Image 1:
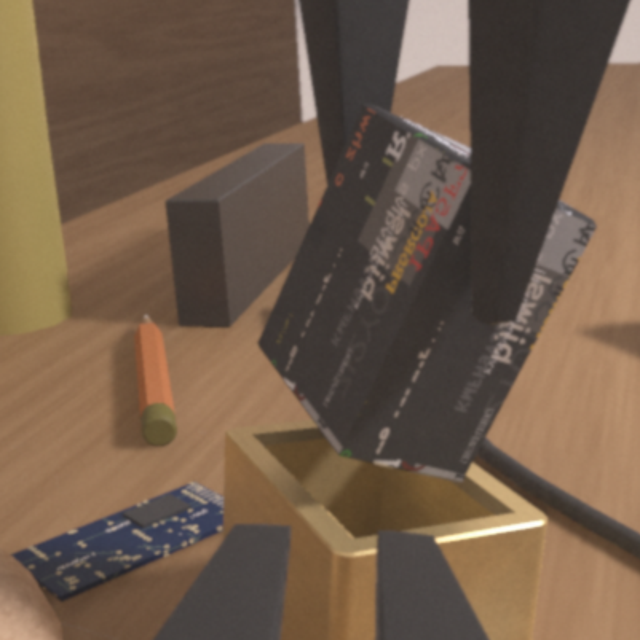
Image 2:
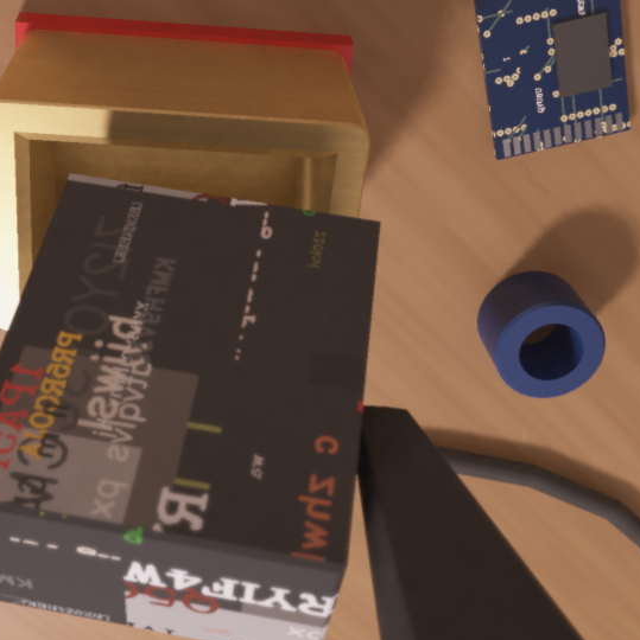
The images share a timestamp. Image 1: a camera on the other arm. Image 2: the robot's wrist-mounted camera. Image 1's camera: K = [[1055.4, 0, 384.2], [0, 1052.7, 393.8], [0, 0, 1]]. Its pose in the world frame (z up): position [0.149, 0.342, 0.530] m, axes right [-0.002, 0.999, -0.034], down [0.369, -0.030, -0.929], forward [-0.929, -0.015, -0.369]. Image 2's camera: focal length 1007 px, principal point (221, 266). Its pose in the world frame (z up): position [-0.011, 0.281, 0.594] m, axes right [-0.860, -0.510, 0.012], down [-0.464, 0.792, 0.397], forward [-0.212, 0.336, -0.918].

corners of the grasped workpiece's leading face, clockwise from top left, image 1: (260, 349), (363, 377), (455, 481), (339, 456)
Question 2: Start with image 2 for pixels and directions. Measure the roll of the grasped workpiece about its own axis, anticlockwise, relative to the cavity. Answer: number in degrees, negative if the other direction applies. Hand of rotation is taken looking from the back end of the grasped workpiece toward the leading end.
0.0
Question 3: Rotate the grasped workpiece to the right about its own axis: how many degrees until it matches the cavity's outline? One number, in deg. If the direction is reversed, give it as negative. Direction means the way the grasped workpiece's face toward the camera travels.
0.0
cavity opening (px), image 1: (374, 470)
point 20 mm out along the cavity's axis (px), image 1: (381, 373)
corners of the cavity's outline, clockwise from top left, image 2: (26, 144), (323, 163), (303, 315), (30, 299)
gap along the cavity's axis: 10 mm
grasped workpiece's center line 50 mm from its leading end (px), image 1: (465, 179)
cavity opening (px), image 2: (171, 234)
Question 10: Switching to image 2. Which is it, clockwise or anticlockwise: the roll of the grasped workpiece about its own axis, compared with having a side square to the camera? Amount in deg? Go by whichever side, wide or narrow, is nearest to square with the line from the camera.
anticlockwise, 6.3°
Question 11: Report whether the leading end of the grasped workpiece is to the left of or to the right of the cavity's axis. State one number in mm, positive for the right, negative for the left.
8
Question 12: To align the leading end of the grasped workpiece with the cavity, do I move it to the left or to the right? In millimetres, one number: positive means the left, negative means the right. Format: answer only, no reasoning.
8
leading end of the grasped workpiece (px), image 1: (353, 412)
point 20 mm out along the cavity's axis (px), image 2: (166, 298)
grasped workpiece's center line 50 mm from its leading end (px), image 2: (149, 554)
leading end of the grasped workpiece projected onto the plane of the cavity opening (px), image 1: (350, 457)
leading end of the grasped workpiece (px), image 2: (220, 256)
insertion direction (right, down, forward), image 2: [0.00, -0.50, 0.87]
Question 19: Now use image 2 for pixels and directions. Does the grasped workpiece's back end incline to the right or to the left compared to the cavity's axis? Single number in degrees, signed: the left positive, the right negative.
9.2
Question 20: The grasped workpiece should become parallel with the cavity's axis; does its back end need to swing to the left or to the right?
right
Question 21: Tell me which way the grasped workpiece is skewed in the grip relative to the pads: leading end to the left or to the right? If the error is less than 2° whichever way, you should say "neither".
right
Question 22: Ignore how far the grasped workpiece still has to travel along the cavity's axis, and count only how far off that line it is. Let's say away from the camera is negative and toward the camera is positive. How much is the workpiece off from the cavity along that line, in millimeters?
+1 mm
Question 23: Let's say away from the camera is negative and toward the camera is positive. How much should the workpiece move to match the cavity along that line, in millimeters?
-1 mm
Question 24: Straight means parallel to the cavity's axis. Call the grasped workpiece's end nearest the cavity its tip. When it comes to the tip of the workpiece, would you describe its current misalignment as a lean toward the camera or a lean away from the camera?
Toward
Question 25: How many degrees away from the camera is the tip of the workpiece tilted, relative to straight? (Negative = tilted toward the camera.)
-19.0°
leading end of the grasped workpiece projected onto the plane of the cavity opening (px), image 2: (220, 228)
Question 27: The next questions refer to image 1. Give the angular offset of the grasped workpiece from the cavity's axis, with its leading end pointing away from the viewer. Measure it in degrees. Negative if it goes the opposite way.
-0.7
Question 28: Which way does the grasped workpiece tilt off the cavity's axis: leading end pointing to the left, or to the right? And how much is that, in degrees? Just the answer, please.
left, 21.0°
